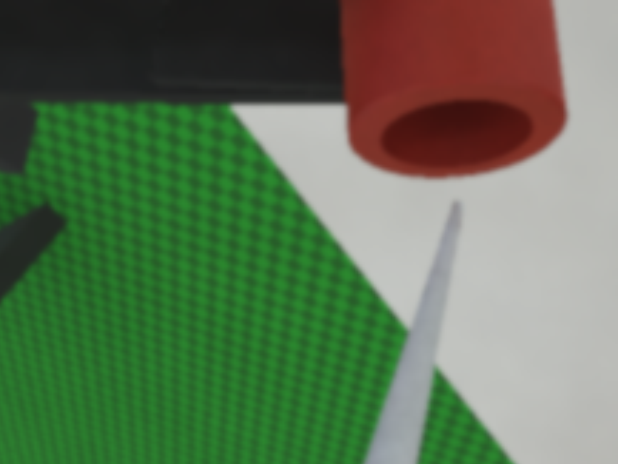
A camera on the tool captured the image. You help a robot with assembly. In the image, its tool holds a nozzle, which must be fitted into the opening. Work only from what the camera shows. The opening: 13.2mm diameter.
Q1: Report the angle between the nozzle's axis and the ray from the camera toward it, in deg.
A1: 66
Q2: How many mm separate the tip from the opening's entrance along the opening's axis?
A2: 3.8 mm
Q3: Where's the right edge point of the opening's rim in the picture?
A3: (533, 128)
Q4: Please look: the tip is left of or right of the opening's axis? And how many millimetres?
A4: 0.2 mm left
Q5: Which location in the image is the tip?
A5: (458, 203)
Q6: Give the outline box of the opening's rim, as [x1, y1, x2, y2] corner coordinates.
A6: [380, 99, 533, 167]
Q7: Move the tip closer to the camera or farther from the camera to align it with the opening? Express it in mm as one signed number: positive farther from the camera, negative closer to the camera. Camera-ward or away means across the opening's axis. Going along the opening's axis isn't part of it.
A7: -6.1
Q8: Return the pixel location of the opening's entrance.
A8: (456, 136)
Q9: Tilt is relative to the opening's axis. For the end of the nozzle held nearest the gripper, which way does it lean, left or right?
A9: left
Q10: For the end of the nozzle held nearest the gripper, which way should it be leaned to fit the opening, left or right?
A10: right
